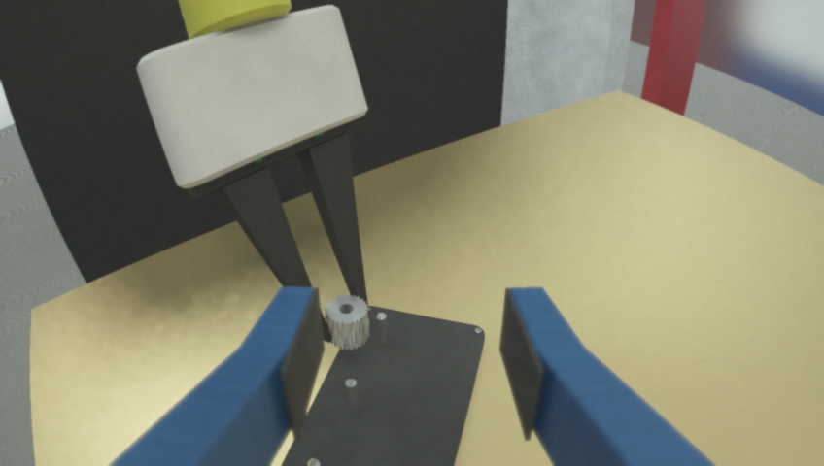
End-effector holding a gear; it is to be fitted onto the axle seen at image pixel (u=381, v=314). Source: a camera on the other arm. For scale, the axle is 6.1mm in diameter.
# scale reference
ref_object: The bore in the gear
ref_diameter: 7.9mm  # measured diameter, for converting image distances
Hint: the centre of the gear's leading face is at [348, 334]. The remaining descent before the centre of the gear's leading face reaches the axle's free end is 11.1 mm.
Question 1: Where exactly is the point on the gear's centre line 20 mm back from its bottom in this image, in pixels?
[346, 309]
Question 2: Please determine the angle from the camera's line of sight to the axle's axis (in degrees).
43°
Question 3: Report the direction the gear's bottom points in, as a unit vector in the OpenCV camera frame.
[-0.03, 0.83, 0.55]
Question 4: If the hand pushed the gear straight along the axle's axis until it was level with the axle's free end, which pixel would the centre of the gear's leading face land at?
[350, 346]
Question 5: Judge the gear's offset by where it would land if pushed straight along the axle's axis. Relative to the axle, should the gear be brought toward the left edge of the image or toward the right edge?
It should be brought toward the right edge.
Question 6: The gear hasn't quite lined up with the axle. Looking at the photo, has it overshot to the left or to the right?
It has overshot to the left.
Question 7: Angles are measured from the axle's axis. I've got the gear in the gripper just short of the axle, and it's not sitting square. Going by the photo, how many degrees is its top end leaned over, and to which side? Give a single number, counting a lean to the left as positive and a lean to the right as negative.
-4°
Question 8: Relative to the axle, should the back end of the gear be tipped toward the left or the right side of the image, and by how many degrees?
Toward the left side, 4 degrees
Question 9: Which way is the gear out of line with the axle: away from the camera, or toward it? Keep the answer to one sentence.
It is out of line toward the camera.
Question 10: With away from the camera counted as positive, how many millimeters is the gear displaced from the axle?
-23 mm
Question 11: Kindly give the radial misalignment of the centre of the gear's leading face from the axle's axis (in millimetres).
31 mm
